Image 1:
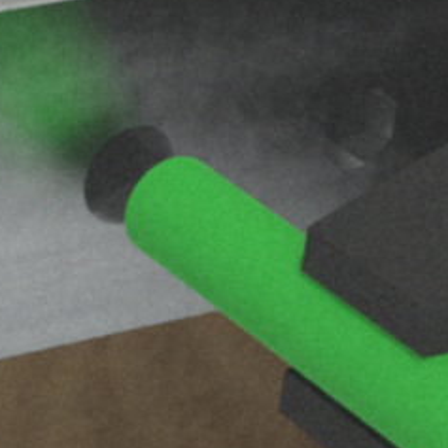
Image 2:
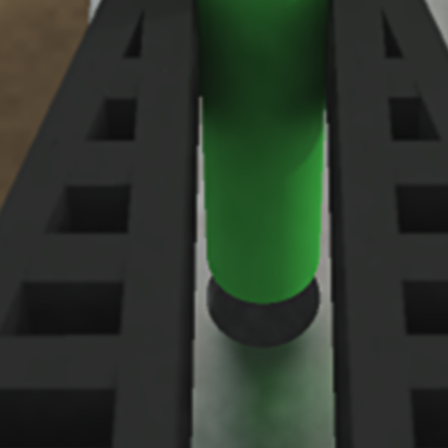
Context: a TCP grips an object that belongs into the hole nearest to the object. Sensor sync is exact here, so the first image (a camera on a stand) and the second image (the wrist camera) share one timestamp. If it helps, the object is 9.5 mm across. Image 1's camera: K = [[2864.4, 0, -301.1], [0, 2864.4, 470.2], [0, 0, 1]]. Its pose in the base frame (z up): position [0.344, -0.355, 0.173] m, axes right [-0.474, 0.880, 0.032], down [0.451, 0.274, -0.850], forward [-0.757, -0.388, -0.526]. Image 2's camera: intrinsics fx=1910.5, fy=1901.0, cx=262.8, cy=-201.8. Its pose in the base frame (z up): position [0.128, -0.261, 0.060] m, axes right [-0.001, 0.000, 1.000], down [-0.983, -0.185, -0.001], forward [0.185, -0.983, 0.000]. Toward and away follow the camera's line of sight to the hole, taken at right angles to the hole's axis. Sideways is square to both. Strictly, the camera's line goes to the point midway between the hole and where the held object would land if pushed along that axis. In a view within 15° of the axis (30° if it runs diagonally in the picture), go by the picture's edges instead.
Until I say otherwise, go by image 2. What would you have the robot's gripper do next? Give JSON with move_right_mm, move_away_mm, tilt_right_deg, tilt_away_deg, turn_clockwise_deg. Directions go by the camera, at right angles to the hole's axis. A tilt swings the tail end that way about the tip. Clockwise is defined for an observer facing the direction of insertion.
{"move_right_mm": 0.0, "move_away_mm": -0.1, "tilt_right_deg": 0, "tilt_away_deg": 0, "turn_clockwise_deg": 0}
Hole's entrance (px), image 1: [129, 175]
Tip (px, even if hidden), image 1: [160, 198]
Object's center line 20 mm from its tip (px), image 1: [294, 296]
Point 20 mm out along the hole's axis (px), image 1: [258, 270]
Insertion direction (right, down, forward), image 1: [-0.44, -0.48, 0.76]
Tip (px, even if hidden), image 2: [263, 262]
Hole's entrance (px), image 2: [263, 296]
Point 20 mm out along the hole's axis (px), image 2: [262, 158]
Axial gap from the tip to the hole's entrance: 5 mm
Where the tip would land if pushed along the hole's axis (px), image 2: [263, 295]
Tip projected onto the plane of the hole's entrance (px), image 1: [128, 175]
